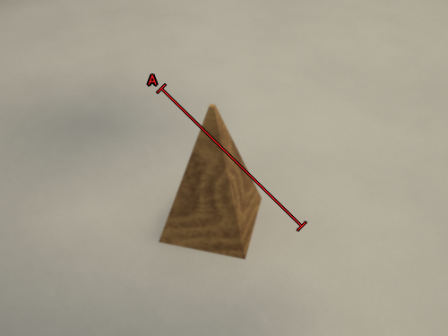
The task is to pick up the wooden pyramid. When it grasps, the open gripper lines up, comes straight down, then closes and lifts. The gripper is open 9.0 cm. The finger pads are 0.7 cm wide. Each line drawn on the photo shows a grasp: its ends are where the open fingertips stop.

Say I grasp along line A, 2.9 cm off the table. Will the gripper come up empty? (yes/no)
yes
